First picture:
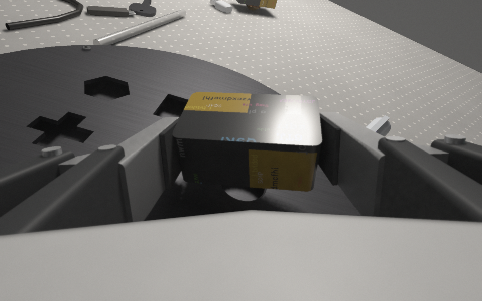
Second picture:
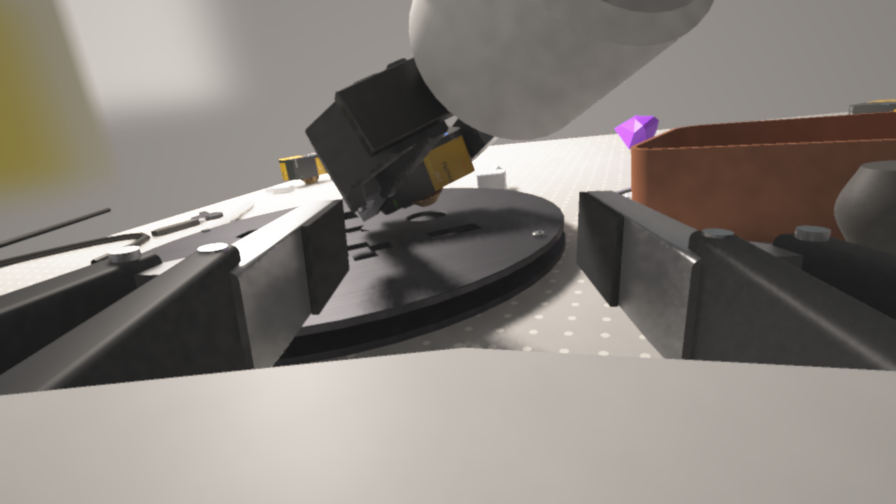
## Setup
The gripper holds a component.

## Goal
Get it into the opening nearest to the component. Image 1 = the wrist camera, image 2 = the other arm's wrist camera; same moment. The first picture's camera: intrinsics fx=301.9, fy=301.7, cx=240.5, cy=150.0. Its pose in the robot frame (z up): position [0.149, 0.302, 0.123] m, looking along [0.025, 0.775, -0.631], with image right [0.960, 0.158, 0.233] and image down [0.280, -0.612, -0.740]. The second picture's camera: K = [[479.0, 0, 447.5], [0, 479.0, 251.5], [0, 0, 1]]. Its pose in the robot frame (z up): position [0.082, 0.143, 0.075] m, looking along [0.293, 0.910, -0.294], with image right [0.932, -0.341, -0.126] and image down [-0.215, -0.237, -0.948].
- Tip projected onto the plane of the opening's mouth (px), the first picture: [247, 184]
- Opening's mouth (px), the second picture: [426, 215]
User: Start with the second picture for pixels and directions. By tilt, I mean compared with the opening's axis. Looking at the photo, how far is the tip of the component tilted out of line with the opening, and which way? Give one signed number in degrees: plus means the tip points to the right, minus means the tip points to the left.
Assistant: 14°
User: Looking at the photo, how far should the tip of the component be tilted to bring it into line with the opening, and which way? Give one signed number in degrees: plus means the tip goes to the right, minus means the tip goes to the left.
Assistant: -14°
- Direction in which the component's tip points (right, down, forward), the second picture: [0.35, 0.84, 0.41]
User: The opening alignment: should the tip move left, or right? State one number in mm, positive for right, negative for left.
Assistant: -2.5
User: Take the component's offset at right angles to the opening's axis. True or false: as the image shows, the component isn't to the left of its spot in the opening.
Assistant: True
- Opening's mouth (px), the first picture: [243, 181]
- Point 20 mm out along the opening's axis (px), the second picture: [421, 182]
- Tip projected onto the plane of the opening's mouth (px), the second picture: [430, 215]
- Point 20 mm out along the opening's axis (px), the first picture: [253, 153]
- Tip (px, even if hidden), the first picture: [250, 174]
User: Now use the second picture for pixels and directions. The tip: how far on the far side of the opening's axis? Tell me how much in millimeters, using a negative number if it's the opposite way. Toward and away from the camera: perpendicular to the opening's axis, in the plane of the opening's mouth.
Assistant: -0.4
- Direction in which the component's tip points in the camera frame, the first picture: [0.04, 0.75, 0.66]
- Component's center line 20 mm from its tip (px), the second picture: [416, 172]
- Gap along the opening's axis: 7.5 mm
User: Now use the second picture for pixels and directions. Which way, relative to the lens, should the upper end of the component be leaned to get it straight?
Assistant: Away from the lens
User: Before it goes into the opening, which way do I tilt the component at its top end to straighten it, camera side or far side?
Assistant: Far side
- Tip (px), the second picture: [428, 202]
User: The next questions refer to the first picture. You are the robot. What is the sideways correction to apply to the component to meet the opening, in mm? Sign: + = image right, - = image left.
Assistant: -2.3 mm
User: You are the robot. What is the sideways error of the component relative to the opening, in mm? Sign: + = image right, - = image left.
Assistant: +2.3 mm
